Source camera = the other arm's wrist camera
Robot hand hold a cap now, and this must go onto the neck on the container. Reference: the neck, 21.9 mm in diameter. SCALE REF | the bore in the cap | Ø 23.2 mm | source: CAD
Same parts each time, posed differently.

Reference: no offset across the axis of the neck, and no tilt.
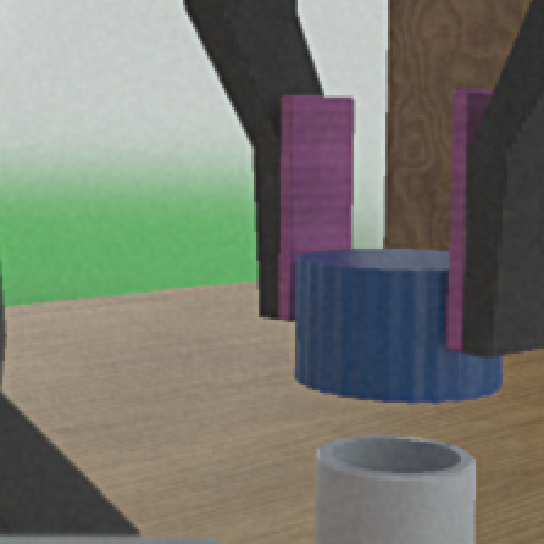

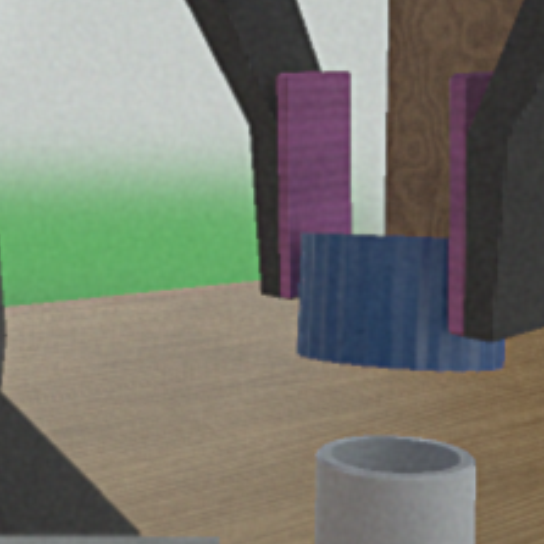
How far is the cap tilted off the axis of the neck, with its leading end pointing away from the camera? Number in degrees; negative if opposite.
-6

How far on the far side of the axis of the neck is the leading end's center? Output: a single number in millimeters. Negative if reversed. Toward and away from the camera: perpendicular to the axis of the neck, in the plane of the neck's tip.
0.2

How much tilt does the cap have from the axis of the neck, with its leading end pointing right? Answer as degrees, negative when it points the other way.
-1

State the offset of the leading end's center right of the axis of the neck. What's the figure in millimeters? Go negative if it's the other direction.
0.2
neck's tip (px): (395, 454)
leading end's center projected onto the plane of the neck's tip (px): (396, 454)

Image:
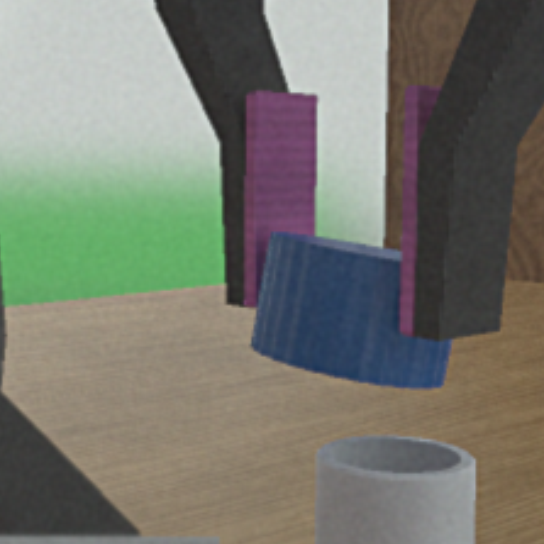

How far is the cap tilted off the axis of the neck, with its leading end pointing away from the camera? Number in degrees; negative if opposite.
-3

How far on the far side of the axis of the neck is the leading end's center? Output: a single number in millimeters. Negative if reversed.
6.8

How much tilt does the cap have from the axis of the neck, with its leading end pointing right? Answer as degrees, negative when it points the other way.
-9

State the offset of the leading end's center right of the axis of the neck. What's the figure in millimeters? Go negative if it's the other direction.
-7.2
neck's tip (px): (395, 454)
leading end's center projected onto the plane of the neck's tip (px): (344, 439)

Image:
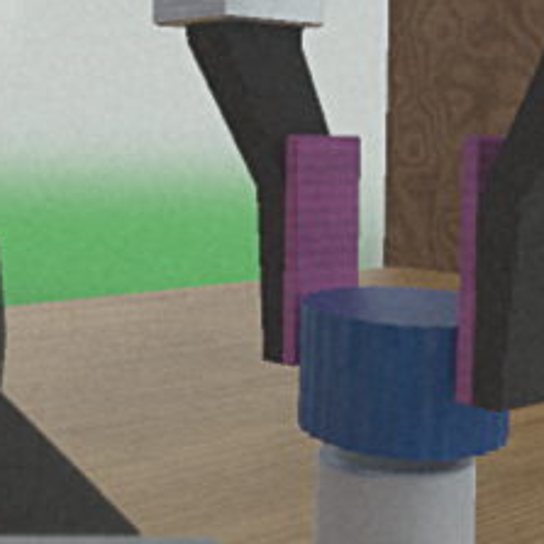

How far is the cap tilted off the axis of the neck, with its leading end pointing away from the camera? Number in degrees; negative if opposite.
2

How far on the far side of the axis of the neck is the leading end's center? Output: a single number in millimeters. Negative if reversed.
-3.5

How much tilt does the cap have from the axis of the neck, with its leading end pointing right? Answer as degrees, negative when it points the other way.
-2

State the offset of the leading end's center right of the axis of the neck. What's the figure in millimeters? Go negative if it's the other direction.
0.8
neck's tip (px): (395, 454)
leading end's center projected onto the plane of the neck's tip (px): (400, 461)

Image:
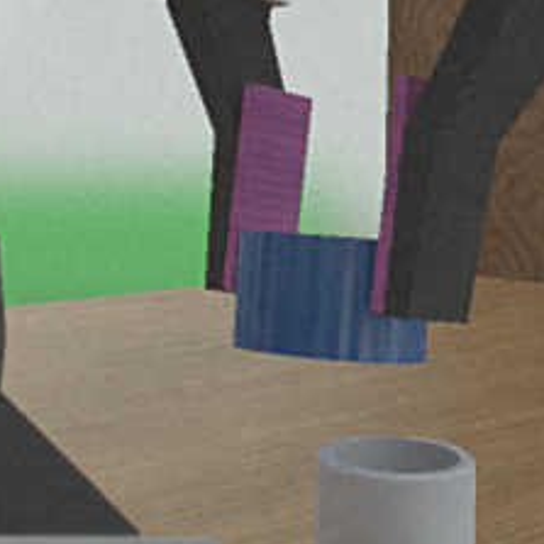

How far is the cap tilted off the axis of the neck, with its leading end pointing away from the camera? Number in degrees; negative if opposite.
-7

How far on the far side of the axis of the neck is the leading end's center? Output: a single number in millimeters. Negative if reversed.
9.4

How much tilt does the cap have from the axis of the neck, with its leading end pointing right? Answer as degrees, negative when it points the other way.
-3

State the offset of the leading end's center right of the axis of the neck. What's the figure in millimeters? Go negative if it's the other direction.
-9.8
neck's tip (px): (395, 454)
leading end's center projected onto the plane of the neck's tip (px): (326, 434)
